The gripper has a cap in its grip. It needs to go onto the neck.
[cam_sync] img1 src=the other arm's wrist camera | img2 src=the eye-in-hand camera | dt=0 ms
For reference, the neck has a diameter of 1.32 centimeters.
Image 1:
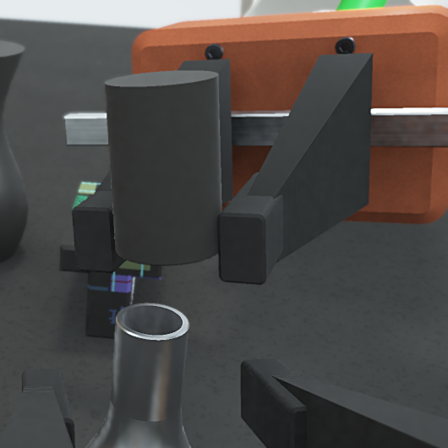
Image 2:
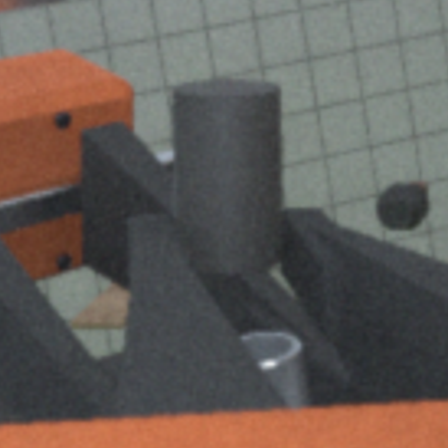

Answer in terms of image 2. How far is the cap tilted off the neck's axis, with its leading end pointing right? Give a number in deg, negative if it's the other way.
-9
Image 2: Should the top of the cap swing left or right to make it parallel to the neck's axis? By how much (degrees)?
left, 9°
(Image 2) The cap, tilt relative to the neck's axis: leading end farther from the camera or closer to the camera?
farther
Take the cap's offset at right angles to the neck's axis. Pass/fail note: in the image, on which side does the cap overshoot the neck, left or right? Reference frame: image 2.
Left
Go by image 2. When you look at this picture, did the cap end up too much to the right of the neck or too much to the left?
left
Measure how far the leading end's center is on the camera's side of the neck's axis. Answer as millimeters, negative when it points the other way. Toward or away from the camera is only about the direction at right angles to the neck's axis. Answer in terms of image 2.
-2
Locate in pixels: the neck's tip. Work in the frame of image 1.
[152, 319]
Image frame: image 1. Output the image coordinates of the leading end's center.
[168, 248]
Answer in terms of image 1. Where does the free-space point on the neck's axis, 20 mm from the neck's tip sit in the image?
[160, 216]
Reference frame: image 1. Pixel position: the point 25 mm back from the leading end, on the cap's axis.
[161, 100]
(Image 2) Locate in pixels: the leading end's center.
[228, 257]
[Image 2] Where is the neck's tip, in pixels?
[260, 348]
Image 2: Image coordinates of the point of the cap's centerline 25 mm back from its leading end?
[226, 108]
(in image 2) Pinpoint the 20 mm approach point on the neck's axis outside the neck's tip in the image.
[240, 231]
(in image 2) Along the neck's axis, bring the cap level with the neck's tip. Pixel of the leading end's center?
[244, 346]
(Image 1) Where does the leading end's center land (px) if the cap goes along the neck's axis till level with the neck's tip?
[161, 328]
